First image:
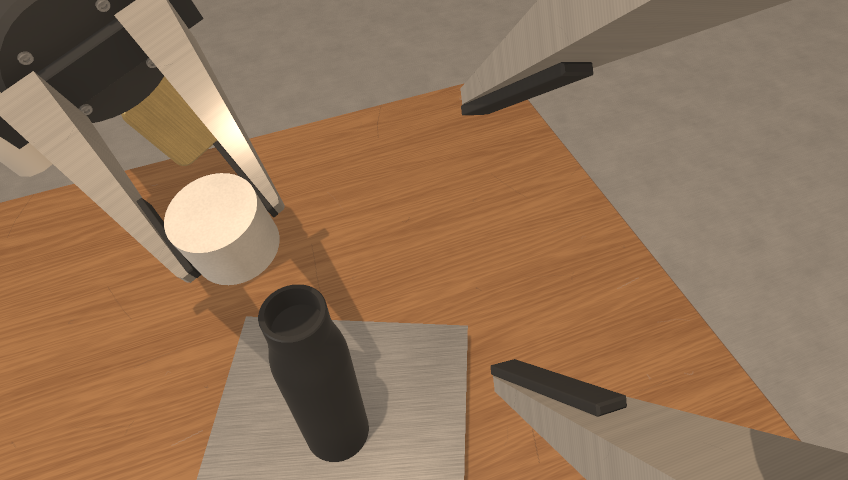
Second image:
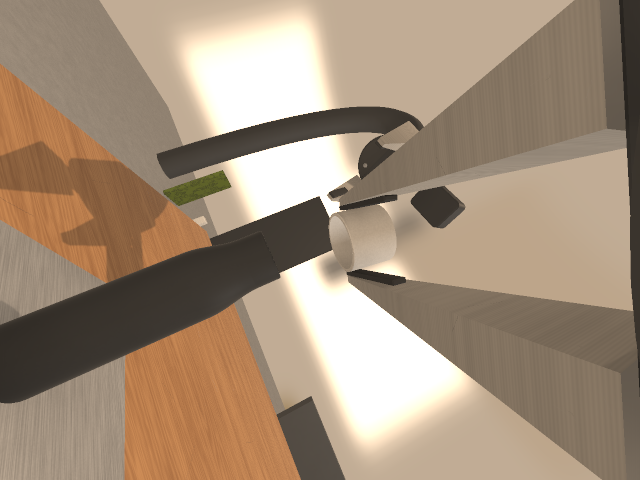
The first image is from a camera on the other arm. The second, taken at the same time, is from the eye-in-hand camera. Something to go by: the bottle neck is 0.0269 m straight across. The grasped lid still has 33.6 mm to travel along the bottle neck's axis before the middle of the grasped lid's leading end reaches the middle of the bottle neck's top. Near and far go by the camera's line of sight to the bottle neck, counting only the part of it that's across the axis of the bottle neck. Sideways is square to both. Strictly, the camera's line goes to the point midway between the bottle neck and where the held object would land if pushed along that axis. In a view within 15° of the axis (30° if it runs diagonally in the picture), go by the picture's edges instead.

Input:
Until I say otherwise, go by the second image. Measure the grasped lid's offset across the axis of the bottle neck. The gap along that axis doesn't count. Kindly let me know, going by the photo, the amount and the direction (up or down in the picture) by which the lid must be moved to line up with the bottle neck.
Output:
Up, 8.5 mm

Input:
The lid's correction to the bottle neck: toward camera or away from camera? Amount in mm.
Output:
Away from camera, 11.7 mm.

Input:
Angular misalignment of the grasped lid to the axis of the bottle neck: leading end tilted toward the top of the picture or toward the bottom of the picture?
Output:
up

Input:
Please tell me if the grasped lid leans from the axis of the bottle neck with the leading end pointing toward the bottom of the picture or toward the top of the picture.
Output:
up

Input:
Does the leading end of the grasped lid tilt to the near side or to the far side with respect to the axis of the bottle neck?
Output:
near side

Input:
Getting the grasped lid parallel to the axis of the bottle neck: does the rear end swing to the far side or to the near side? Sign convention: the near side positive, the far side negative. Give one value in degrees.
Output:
5
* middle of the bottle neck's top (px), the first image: (292, 311)
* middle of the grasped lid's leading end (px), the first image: (237, 246)
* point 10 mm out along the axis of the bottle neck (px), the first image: (286, 297)
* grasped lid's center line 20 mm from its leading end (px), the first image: (213, 215)
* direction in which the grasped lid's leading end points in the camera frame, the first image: [0.11, 0.51, 0.85]
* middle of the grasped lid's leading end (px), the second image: (340, 242)
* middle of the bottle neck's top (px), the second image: (271, 254)
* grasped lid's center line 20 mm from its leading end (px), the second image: (374, 233)
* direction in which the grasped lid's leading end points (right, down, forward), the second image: [-0.93, 0.24, -0.27]
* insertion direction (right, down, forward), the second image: [-0.91, 0.38, -0.18]
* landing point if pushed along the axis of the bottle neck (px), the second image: (277, 269)
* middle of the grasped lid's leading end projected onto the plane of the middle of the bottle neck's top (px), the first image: (261, 299)

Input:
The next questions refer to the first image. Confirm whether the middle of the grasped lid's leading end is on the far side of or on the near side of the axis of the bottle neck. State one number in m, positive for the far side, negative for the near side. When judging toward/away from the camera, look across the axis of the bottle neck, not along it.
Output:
0.0112

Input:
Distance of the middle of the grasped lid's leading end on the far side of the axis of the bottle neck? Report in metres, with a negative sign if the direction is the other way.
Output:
0.0112
